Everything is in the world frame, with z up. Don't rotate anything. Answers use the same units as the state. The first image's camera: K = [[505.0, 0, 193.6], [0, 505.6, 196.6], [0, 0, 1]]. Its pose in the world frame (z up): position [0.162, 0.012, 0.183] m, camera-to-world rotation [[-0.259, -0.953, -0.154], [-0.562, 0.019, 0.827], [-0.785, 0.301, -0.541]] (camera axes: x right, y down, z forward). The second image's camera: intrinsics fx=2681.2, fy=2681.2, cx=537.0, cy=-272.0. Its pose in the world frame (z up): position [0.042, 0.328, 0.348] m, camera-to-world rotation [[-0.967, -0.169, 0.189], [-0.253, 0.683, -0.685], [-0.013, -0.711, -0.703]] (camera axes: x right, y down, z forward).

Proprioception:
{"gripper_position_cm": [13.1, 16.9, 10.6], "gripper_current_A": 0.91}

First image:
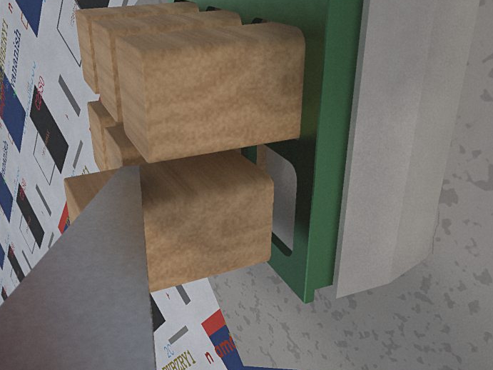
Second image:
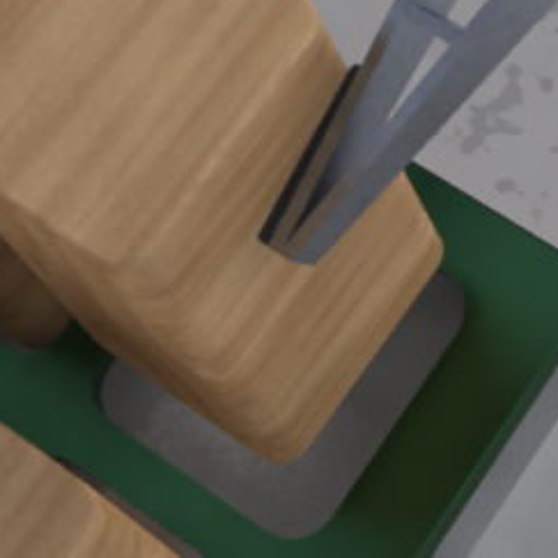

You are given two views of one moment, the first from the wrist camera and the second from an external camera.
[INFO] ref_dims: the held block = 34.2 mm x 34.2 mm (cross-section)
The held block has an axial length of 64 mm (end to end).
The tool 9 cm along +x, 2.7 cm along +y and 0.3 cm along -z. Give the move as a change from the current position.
[9.0, 2.7, -0.3]

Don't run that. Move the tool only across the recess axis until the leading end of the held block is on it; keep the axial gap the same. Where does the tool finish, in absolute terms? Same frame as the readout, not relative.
[13.2, 17.3, 10.5]

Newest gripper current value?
0.91 A
